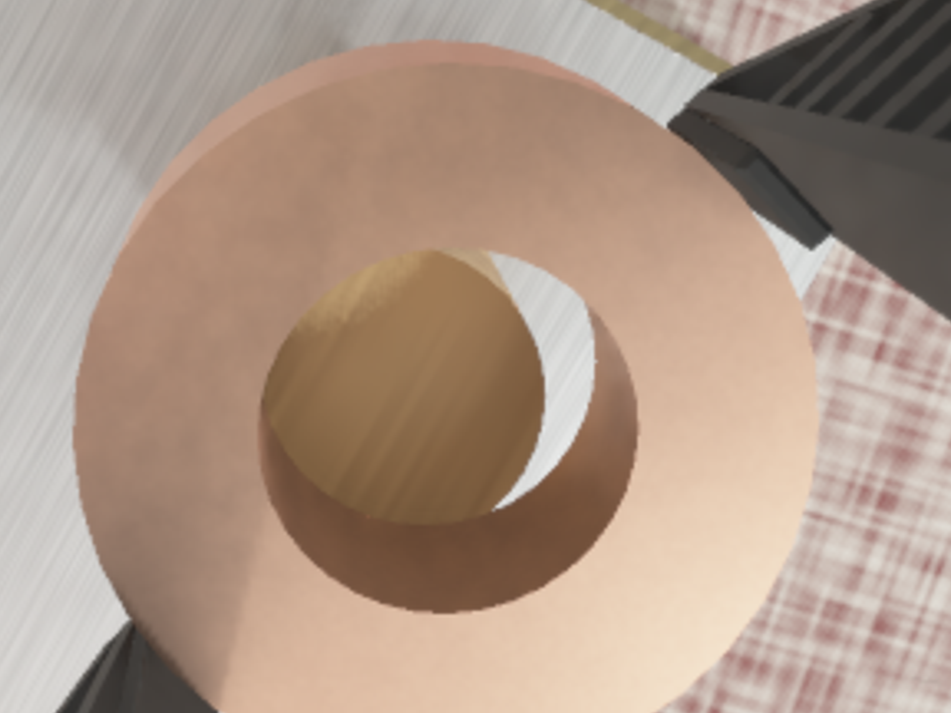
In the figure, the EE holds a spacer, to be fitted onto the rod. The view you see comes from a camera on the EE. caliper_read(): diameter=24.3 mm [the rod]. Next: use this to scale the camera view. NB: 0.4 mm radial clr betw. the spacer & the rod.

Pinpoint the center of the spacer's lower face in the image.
(428, 365)
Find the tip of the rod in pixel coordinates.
(386, 399)
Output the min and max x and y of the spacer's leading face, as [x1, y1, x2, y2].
[100, 42, 751, 670]
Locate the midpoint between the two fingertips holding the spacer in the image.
(439, 398)
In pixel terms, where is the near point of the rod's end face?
(349, 248)
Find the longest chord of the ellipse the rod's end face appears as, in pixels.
319
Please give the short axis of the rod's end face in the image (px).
305
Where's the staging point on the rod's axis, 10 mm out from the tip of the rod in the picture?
(395, 447)
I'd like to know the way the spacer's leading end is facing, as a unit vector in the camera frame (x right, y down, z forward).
[-0.04, -0.15, 0.99]
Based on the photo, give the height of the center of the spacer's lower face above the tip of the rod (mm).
1
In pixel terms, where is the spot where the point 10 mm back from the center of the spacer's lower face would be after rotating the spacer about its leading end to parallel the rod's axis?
(441, 410)
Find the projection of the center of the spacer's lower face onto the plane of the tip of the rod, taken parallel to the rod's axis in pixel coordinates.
(426, 360)
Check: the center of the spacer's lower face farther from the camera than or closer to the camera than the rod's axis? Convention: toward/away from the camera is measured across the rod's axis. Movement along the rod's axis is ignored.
closer
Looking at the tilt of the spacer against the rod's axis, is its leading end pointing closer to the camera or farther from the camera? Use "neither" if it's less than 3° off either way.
neither
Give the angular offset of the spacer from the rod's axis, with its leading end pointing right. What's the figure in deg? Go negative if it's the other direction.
0
